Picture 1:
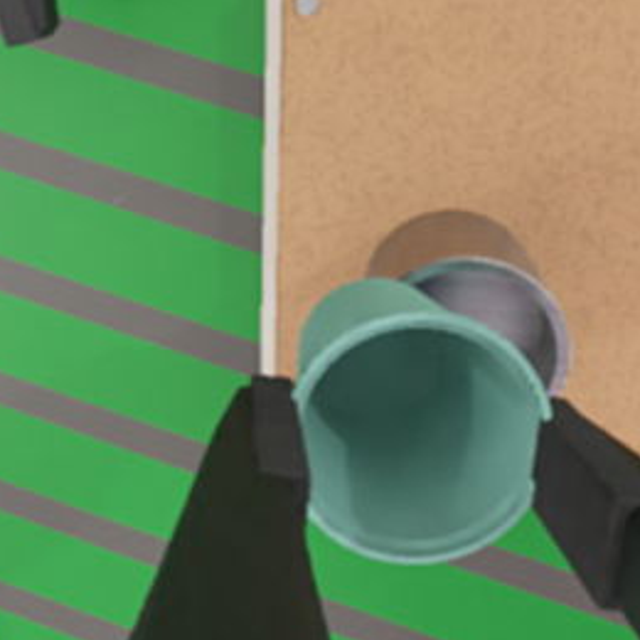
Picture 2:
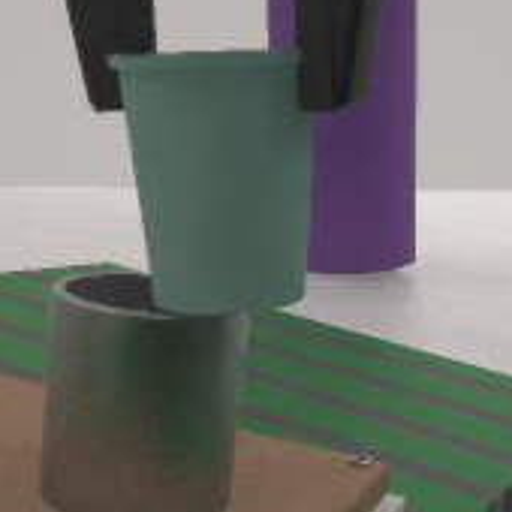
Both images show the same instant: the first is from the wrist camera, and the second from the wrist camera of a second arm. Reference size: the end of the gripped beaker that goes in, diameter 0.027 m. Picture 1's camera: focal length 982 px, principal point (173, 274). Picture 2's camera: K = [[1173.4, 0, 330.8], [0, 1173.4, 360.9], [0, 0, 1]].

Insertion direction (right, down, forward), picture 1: [0.19, -0.28, 0.94]
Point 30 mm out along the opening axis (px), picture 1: (480, 426)
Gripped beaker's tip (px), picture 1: (373, 351)
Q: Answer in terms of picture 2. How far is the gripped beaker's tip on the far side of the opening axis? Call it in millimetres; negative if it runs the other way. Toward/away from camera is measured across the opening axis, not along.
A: -7.3
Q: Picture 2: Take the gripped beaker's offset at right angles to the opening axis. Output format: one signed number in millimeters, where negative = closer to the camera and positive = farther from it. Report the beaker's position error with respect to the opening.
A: -7.3
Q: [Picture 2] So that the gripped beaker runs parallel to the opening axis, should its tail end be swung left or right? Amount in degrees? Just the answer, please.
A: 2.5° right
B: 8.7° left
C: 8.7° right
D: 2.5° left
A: C
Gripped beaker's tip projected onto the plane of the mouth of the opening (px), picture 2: (229, 309)
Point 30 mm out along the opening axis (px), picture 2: (166, 129)
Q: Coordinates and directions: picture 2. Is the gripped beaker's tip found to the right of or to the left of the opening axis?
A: Right
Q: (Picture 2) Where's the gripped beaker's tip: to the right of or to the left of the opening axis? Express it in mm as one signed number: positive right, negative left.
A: 14.1
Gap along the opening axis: 2.1 mm
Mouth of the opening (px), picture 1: (463, 355)
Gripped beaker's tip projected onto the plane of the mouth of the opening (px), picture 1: (373, 346)
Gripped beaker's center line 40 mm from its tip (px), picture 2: (217, 68)
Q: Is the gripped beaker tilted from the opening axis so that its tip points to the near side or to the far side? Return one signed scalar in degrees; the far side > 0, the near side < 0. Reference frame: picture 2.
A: 0.0
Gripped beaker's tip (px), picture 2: (230, 297)
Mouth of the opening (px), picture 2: (152, 293)
